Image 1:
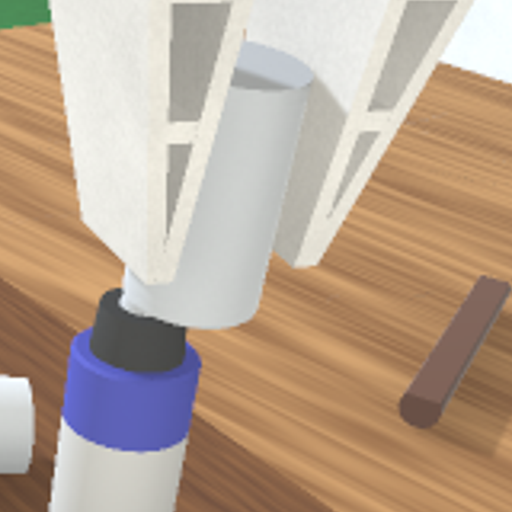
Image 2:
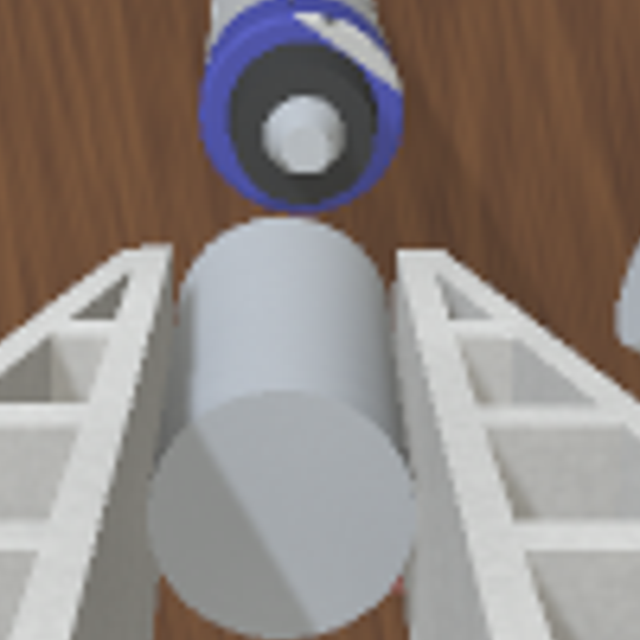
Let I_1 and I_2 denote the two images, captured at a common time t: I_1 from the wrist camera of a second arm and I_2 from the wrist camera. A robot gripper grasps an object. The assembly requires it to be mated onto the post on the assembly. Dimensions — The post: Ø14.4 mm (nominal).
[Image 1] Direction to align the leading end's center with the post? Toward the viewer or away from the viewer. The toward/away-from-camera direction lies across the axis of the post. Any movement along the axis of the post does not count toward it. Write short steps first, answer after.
Image 1: leading end at (190, 295), post at (149, 274)
Image 2: leading end at (283, 316), post at (305, 150)
Let g be the gap along the axis, d the offset away from image 1's camera, and s the offset to the right in image 1
s ≈ 6.1 mm
In image 1 it looks -1.9 mm out along the axis: 0.92 g + 0.39 d - 0.01 s = -1.9
In image 2 it looks 14.0 mm out along the axis: 0.27 g - 0.74 d + 0.62 s = 14.0
Solving: g = 3.3 mm, d = -12.6 mm
Final answer: away
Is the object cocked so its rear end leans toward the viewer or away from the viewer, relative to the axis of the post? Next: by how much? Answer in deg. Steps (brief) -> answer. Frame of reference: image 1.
If it were straight, the object would be seen about 67° from end-on
It's seen about 63° from end-on
Its rear end leans 67 - 63 = 4° toward the viewer, so its leading end points away from the viewer
Final answer: toward, 4 degrees
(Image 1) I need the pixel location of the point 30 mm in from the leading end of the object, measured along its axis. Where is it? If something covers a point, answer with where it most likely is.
(234, 78)
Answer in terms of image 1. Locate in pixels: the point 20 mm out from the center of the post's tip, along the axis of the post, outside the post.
(170, 139)
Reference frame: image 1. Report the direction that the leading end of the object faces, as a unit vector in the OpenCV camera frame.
[-0.13, 0.80, 0.58]
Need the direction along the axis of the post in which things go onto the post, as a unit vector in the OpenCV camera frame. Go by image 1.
[-0.12, 0.84, 0.53]
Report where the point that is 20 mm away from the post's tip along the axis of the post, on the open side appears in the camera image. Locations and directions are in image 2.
(312, 220)
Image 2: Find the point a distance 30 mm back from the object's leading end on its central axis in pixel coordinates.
(281, 501)
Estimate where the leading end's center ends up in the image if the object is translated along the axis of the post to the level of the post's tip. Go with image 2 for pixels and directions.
(282, 302)
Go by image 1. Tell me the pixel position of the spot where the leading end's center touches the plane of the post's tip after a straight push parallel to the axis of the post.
(186, 317)
